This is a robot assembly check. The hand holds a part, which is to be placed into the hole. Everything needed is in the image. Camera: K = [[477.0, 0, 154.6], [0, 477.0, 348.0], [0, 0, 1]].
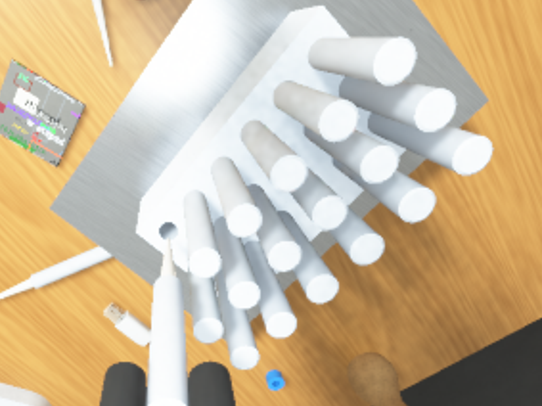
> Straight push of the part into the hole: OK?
Yes. It's lined up and straight, so slide it straight in.
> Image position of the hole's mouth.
[168, 231]
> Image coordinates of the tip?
[168, 239]
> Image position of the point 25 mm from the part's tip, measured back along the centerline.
[168, 258]
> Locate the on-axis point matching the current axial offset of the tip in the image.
[168, 238]
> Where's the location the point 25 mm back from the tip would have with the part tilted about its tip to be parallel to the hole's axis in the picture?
[168, 259]
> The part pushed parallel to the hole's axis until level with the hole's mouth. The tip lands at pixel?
[168, 232]
